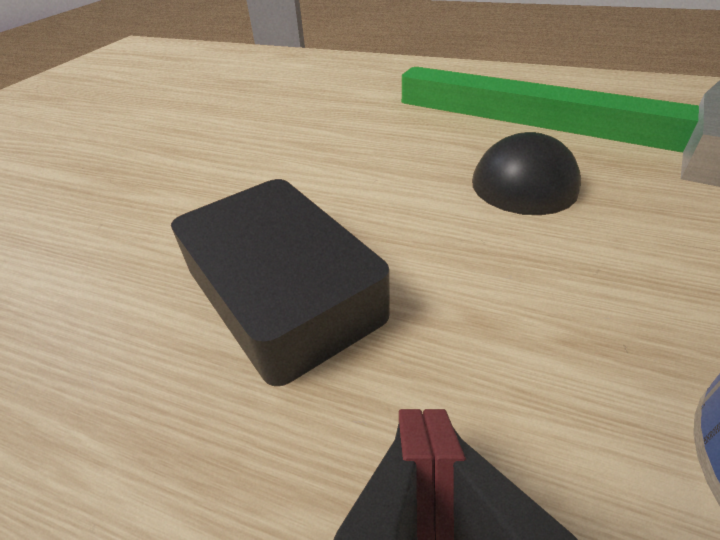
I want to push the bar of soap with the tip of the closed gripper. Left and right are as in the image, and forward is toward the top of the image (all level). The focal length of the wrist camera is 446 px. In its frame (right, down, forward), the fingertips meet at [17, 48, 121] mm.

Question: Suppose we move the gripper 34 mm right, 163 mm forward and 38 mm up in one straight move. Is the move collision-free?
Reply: Yes

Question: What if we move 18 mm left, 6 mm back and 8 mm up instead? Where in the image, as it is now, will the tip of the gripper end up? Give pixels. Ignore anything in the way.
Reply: [355, 459]
